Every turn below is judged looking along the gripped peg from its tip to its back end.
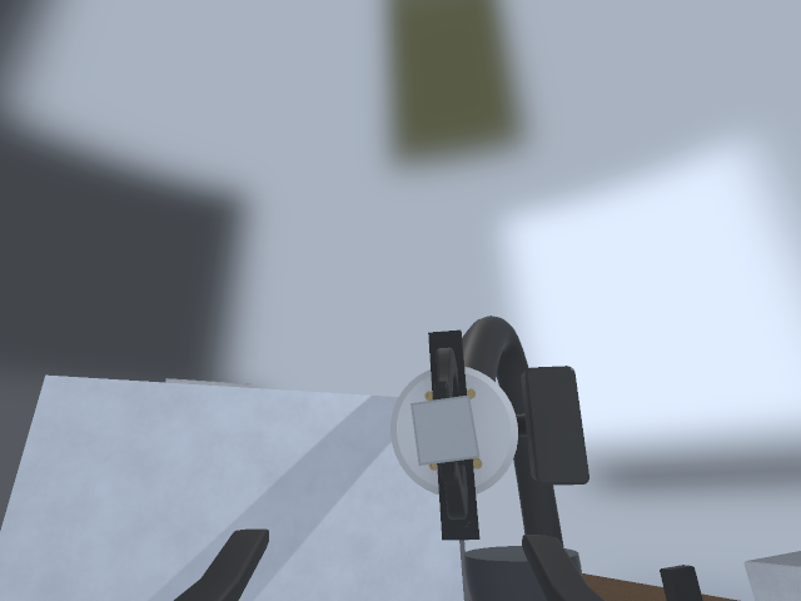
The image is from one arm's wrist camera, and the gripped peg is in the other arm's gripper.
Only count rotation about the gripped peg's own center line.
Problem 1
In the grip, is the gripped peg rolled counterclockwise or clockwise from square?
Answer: Counterclockwise
